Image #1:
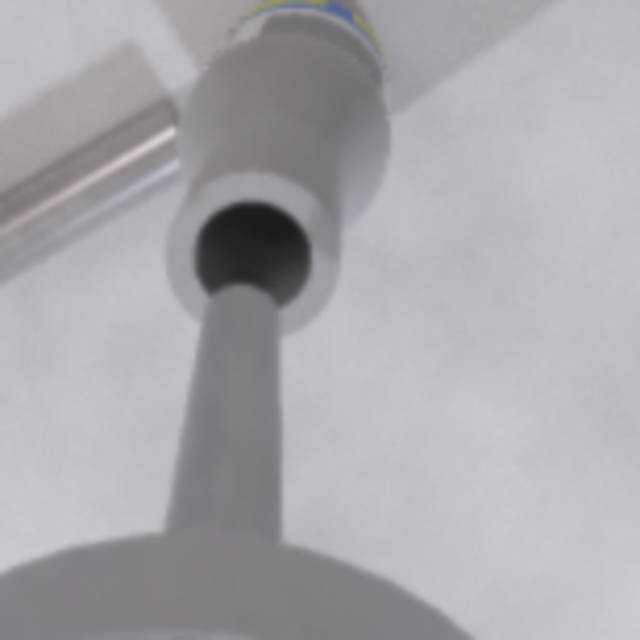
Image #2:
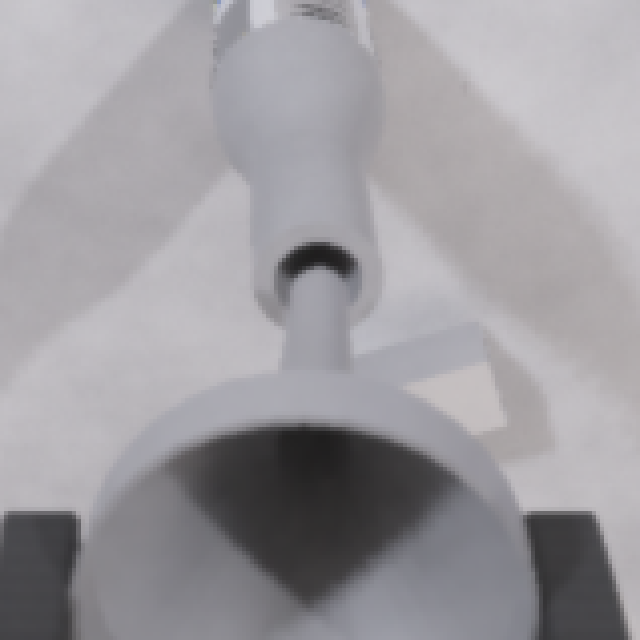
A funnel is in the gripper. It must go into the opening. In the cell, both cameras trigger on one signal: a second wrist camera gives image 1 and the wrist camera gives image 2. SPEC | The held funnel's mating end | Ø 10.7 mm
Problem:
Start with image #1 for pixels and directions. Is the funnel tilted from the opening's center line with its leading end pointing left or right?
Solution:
Left

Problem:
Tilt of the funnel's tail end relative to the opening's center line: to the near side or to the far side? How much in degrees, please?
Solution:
8° to the far side

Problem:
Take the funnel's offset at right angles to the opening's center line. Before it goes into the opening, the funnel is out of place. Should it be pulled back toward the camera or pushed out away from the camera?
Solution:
Pulled back

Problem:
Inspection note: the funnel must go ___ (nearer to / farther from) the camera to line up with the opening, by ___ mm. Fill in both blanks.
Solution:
Nearer to, 4.0 mm
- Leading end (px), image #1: (241, 320)
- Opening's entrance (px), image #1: (252, 258)
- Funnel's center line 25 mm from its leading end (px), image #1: (231, 434)
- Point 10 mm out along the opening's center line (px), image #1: (245, 282)
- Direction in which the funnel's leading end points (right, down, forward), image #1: [-0.06, -0.35, 0.93]
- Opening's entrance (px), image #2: (318, 281)
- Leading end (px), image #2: (319, 294)
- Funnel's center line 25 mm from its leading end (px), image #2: (316, 365)
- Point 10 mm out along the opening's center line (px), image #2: (321, 313)
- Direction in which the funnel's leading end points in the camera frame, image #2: [0.07, -0.54, 0.84]
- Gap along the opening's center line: 11.3 mm
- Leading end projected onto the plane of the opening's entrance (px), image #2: (315, 258)
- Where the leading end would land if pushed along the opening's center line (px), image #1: (248, 291)
